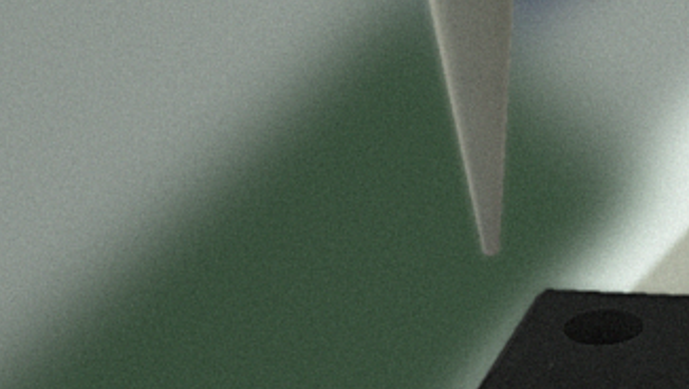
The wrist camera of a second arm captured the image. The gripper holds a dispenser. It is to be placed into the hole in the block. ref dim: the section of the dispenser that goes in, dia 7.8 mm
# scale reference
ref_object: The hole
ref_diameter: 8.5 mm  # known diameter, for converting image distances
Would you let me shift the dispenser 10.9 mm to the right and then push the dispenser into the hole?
Yes. It's already straight, so go ahead.

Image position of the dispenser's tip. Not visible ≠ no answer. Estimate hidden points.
(491, 252)

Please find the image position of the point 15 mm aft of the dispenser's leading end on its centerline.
(480, 108)

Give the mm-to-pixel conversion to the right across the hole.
9.5

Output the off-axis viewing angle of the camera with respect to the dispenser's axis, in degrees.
68

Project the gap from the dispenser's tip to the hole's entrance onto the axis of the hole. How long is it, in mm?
9.1 mm

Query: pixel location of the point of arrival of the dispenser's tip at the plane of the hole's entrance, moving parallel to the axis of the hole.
(497, 333)
